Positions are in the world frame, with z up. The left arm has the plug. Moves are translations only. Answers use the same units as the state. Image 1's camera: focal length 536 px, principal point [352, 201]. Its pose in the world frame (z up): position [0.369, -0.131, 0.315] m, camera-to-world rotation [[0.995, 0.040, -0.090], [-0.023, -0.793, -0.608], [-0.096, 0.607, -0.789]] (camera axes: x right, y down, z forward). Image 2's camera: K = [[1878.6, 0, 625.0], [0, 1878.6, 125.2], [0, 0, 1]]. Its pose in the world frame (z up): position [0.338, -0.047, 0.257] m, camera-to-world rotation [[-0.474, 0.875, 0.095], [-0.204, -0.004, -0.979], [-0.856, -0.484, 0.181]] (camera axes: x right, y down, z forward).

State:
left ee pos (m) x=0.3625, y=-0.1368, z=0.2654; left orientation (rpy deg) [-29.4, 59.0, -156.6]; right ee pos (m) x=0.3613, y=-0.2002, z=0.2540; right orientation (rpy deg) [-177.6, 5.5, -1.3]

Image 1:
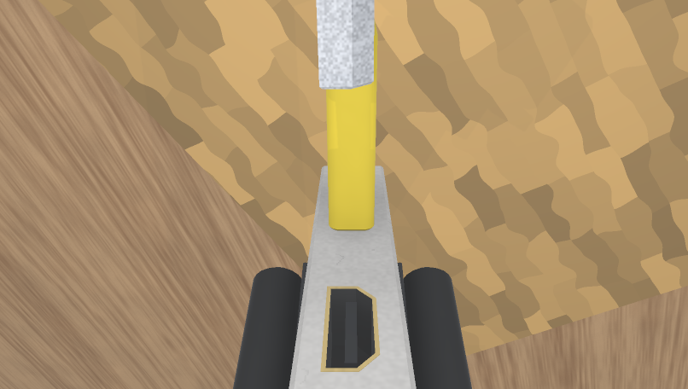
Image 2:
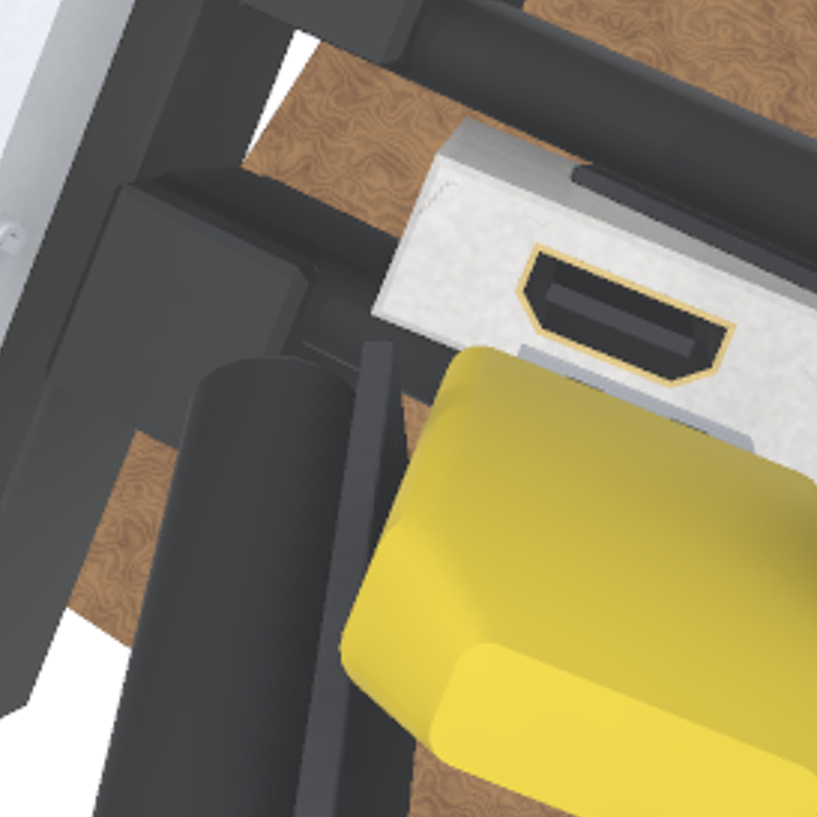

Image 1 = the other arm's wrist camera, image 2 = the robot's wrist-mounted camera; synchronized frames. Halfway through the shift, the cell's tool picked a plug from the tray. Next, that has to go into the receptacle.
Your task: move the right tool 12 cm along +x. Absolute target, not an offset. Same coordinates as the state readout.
x=0.4813, y=-0.2002, z=0.2540
